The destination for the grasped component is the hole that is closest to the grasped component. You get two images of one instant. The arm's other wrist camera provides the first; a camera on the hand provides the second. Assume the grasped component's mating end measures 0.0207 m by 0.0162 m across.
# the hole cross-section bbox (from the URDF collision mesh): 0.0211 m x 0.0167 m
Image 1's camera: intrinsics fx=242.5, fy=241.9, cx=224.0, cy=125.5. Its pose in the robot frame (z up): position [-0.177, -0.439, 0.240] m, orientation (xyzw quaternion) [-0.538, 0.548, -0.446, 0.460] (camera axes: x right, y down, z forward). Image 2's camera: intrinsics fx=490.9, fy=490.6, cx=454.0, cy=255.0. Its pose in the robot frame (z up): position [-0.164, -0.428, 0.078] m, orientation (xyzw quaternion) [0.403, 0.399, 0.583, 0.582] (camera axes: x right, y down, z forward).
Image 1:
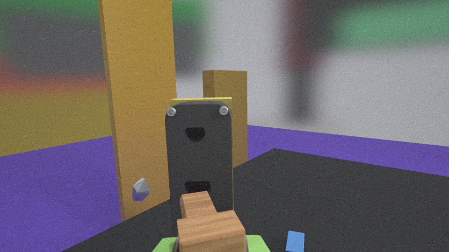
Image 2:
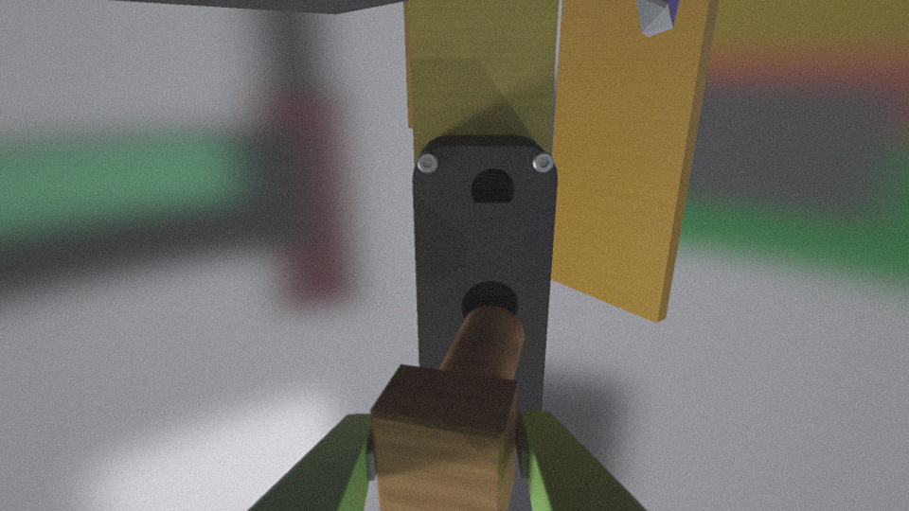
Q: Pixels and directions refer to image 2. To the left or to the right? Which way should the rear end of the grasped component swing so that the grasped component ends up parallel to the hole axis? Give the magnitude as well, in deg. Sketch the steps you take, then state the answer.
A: Leading end at (493, 332)
50 mm back along its center line: (453, 433)
If it were straight, that would be at (508, 438)
The difference has a component of 54.4 px to the left
At about 4.18 px/mm, that's 54.4 / 4.18 = 13.0 mm
Its rear end leans asin(13.0 / 50) = 15° that way, so its leading end points to the right
Final answer: 15 degrees right

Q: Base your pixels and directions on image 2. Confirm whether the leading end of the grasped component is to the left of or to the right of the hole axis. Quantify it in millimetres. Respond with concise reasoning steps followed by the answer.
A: Leading end at (493, 332), hole at (490, 307)
Gap along the axis ≈ 18.3 mm
Pushed straight in, it lands at (489, 307)
Its miss has a component of 0.2 px to the left
Scale that way ≈ 2.73 px/mm
Offset = 0.2 / 2.73 = 0.1 mm
Final answer: 0.1 mm left

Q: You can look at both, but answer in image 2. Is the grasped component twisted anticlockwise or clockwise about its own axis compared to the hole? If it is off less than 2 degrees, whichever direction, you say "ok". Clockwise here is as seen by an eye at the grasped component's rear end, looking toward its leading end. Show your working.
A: Across its leading end, its midline runs from (465, 329) to (521, 335)
Matched to the hole, that would run from (465, 328) to (521, 336)
So it's rolled about 1° anticlockwise
Final answer: ok
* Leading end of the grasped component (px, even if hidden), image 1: (194, 200)
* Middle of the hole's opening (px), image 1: (197, 188)
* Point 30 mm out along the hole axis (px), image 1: (192, 208)
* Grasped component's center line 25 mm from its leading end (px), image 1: (200, 219)
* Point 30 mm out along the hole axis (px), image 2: (496, 351)
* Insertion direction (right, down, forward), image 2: [0.00, -0.36, 0.93]
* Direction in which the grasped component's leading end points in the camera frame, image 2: [0.26, -0.35, 0.90]
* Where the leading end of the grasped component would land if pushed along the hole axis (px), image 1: (197, 188)
